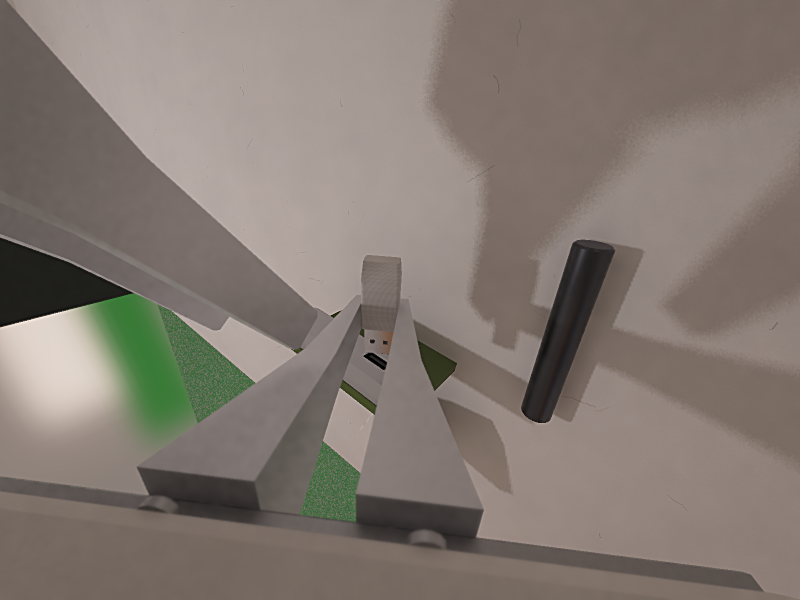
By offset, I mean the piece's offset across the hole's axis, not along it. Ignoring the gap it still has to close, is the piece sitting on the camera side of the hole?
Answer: Yes
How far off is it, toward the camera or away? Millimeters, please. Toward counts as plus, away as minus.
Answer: +5.7 mm
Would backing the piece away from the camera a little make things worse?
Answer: No
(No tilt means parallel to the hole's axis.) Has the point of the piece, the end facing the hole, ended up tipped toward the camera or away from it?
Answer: Toward the camera
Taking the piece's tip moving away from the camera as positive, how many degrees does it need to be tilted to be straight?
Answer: 5.8°
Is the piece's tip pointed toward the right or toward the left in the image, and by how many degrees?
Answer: Toward the right, 4.6°
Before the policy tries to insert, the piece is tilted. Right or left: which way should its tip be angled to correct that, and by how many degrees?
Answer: Left, 4.6 degrees
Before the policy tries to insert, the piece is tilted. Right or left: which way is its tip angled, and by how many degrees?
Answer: Right, 4.6 degrees
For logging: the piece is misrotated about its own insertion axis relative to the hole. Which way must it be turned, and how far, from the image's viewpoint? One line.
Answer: clockwise 32.9 degrees
